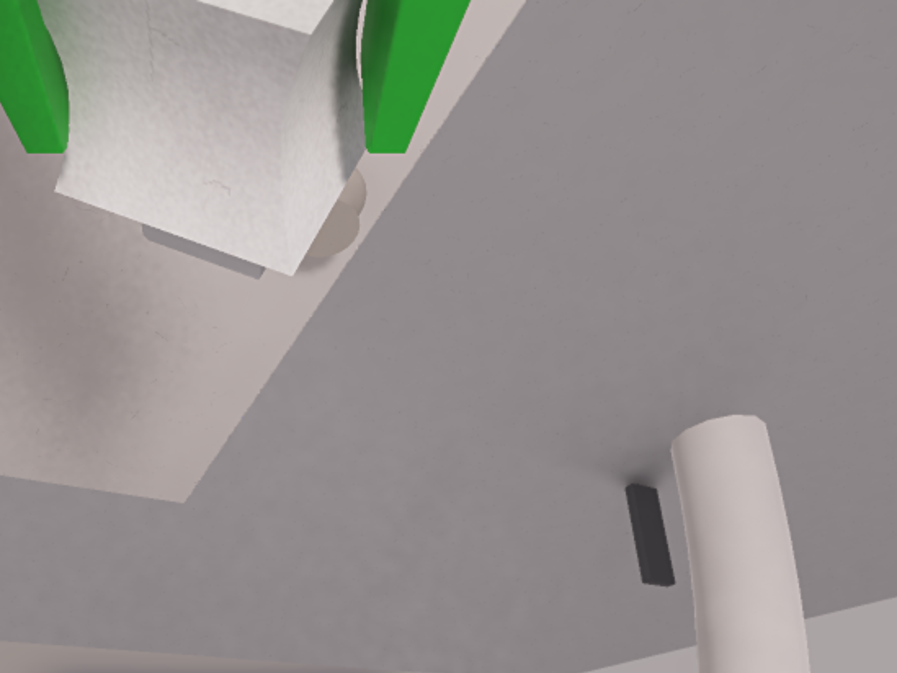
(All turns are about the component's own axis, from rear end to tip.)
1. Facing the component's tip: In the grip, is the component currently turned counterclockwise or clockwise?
counterclockwise
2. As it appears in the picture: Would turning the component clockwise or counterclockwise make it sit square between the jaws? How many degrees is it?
counterclockwise, 25.2°
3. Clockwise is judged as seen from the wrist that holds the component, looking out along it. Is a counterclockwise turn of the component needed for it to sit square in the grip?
yes
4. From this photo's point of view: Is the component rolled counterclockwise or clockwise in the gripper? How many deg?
clockwise, 25.2°
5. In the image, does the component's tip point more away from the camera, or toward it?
away
